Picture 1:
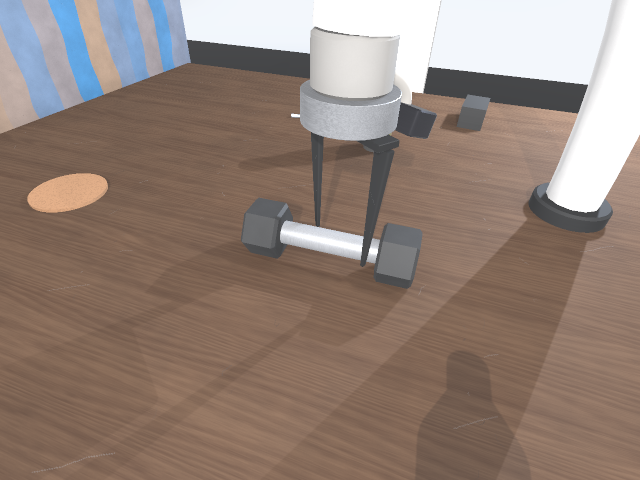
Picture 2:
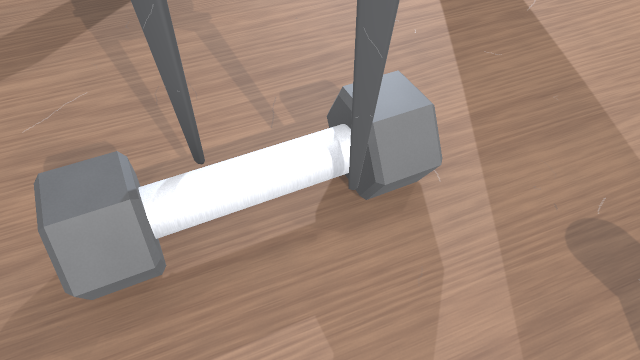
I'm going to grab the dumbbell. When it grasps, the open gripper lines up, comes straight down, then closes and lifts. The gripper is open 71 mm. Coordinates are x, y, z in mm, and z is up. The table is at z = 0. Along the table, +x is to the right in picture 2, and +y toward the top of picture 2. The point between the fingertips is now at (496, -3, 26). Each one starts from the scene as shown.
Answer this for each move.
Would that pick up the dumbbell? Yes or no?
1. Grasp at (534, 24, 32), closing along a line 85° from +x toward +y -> No
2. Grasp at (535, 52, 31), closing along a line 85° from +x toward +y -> No
